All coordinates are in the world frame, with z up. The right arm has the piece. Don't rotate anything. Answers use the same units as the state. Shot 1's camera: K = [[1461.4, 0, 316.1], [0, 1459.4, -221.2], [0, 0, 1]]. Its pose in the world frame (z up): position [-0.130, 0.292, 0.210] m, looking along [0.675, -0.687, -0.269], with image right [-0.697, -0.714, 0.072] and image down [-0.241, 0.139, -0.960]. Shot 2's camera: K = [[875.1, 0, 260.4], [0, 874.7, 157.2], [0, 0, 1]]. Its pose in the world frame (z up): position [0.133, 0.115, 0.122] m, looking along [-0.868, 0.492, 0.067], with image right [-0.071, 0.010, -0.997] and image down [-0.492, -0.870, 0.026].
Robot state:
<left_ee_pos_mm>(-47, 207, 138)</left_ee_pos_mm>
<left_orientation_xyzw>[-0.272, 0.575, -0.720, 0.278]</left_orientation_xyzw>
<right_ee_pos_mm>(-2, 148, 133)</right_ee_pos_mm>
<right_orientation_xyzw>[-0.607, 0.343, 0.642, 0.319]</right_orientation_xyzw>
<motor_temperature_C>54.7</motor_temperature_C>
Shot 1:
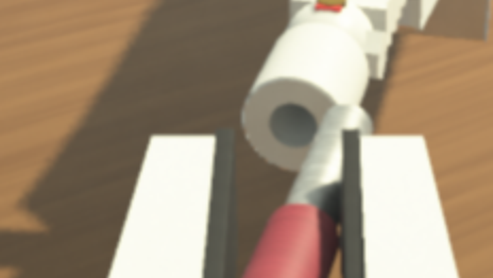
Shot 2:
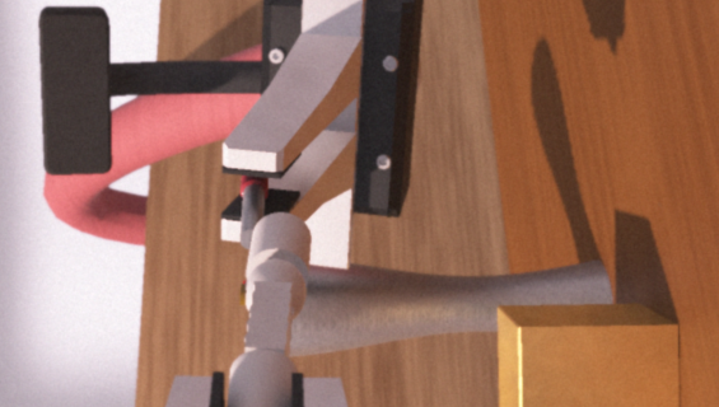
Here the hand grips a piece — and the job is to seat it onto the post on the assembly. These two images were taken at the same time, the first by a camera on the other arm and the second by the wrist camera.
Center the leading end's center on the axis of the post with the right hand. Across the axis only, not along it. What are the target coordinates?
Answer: (-8, 144, 140)
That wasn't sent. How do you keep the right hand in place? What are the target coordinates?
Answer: (-2, 148, 133)
